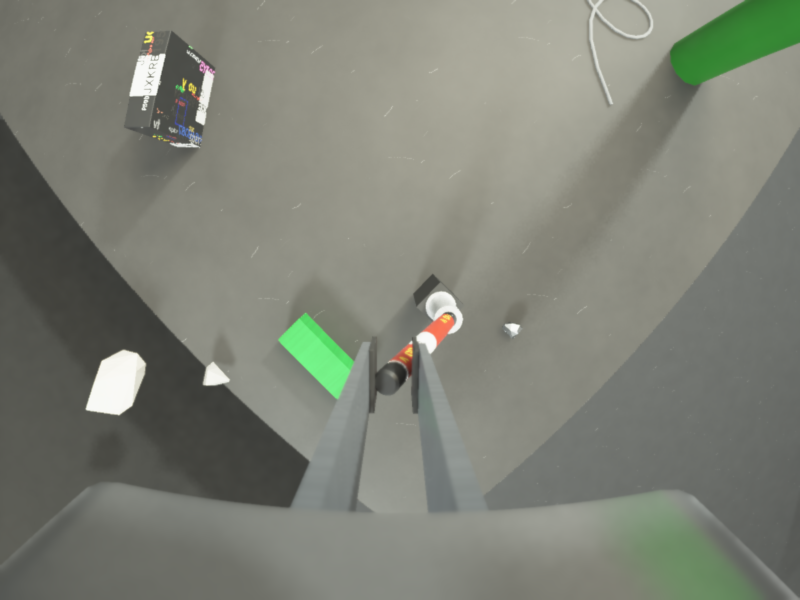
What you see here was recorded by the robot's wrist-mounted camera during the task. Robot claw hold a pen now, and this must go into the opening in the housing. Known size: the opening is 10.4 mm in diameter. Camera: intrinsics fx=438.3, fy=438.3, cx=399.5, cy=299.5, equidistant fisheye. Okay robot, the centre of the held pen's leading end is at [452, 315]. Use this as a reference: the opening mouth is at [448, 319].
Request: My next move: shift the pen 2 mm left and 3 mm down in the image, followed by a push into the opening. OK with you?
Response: Not yet. Swing the pen's back end 18.8 degrees right, pivoting on its leading end. Then make that move, and push it straight in.
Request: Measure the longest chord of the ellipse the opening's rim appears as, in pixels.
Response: 17
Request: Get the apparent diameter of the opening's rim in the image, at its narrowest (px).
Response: 17
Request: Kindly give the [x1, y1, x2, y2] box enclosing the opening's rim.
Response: [439, 311, 456, 328]
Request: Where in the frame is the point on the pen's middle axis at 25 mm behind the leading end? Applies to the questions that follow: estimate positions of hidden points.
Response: [442, 325]
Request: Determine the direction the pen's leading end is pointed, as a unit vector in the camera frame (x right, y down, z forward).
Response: [0.32, -0.18, 0.93]
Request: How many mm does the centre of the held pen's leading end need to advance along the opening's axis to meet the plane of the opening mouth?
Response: Unclear from nearly end-on: probably 0 to 15 mm. A side view would settle it.
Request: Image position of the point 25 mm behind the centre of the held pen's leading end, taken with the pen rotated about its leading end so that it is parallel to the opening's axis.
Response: [458, 324]
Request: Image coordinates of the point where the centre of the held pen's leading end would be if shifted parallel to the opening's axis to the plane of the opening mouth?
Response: [452, 315]
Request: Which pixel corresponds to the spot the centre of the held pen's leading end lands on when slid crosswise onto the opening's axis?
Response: [448, 319]
